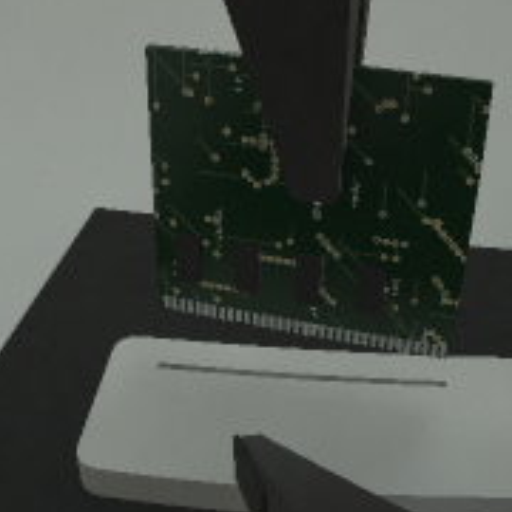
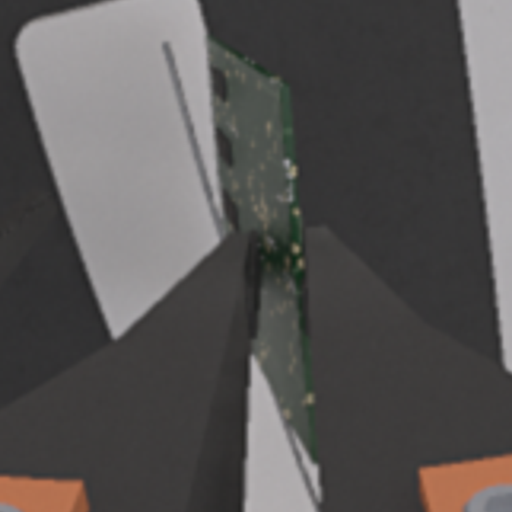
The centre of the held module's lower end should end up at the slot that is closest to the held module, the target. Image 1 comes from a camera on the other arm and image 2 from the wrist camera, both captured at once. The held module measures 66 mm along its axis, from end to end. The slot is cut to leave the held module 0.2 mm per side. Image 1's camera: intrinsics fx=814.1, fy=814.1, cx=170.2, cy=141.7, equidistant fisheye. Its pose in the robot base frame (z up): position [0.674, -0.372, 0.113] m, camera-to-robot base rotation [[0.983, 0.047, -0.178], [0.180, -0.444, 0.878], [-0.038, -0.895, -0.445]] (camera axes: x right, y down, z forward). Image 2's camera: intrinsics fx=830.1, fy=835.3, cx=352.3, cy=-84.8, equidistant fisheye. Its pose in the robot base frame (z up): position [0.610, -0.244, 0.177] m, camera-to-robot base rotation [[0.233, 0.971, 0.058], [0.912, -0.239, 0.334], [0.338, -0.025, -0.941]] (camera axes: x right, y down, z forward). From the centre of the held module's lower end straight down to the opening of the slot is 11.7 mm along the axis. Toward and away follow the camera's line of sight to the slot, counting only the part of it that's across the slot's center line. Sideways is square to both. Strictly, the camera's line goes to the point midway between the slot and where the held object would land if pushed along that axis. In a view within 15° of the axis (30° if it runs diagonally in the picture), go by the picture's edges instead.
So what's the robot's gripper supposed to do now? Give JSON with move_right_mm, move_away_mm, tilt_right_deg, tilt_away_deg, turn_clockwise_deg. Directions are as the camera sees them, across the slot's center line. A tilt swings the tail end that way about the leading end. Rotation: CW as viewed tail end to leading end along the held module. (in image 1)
{"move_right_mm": 1.3, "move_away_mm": -2.5, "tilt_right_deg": 0, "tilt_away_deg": 0, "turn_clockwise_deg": -11}

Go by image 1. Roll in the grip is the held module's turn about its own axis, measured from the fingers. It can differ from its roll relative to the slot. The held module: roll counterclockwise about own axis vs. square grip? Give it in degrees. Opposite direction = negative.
0
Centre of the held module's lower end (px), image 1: (299, 332)
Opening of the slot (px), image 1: (301, 376)
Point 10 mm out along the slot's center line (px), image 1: (304, 345)
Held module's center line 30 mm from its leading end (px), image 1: (306, 223)
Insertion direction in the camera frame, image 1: [0.04, 0.89, 0.44]
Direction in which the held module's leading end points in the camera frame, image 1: [0.04, 0.90, 0.44]
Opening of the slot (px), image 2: (203, 176)
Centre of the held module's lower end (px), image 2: (220, 182)
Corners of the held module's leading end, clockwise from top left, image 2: (205, 41), (212, 41), (237, 309), (231, 310)
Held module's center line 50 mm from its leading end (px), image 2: (275, 259)
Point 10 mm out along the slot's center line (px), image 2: (210, 188)
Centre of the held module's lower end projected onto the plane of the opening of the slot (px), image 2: (211, 169)
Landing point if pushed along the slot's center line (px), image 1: (297, 369)
